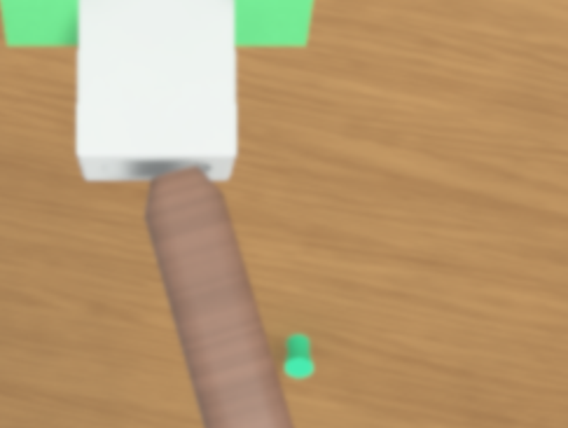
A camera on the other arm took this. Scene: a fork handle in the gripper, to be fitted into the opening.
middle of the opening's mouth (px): [156, 168]
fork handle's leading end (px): [174, 172]
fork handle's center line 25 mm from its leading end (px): [235, 382]
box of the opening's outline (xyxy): [101, 159, 211, 176]
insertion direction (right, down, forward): [0.00, -0.95, 0.31]
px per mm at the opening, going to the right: 8.1
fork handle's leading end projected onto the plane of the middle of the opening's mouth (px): [174, 160]
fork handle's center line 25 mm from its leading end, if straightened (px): [175, 391]
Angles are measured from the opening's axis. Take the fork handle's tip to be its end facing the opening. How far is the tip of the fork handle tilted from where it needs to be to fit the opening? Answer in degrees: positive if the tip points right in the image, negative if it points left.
-16.2°
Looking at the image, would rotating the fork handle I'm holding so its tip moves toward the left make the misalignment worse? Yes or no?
Yes
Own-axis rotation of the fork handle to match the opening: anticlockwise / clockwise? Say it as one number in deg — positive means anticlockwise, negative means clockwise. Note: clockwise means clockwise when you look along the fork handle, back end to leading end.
0.0
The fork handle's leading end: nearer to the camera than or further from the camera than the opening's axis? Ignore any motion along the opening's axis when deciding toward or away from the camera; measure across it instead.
nearer
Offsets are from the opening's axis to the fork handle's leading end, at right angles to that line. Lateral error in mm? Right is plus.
2.2 mm
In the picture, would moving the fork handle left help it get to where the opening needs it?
Yes
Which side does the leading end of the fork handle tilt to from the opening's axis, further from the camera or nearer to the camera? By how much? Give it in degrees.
nearer, 6.3°
